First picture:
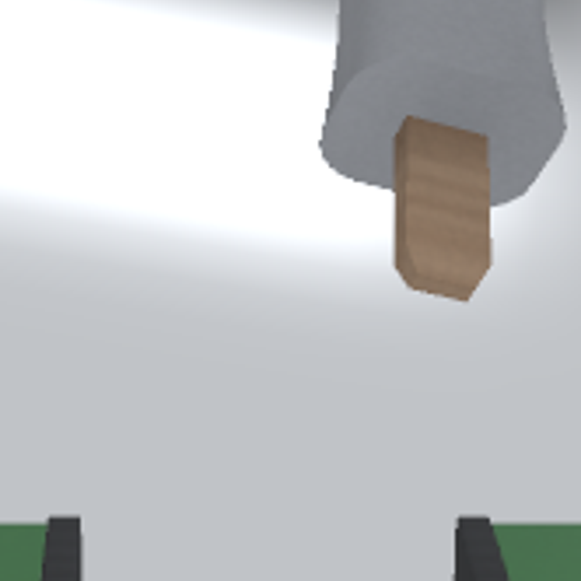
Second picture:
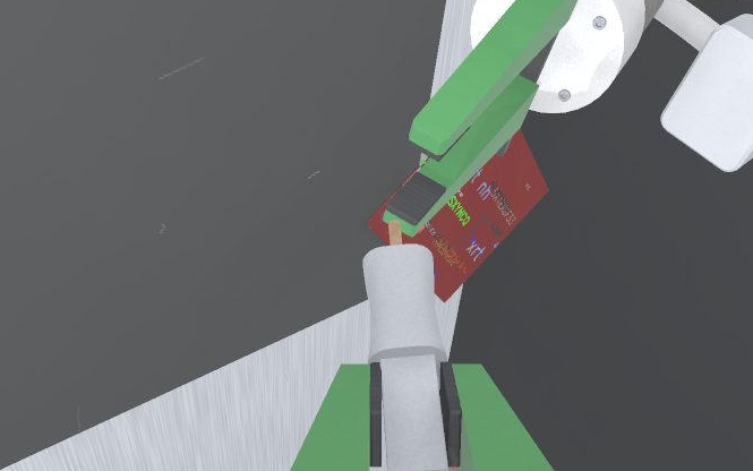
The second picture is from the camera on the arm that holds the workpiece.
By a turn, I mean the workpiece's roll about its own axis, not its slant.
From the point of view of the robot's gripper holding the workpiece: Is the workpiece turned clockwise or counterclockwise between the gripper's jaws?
counterclockwise
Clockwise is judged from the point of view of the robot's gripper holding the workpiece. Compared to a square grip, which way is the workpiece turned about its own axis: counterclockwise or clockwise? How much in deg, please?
counterclockwise, 5°
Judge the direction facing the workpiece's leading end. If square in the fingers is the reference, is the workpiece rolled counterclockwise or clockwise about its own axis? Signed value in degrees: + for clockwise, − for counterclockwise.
5
